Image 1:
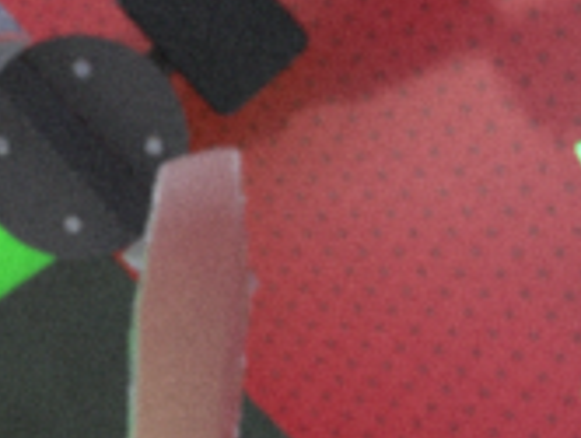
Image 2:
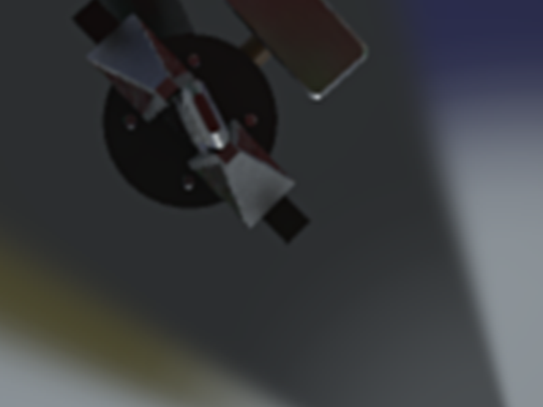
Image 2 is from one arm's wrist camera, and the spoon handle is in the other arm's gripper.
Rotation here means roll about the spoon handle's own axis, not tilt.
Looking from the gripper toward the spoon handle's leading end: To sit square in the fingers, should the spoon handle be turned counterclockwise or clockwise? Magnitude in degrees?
Clockwise, 17 degrees
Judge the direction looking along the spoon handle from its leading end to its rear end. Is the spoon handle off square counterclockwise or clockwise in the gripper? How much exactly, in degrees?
Clockwise, 17 degrees
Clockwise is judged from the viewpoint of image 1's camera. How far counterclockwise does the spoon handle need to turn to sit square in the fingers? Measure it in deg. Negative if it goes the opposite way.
-17
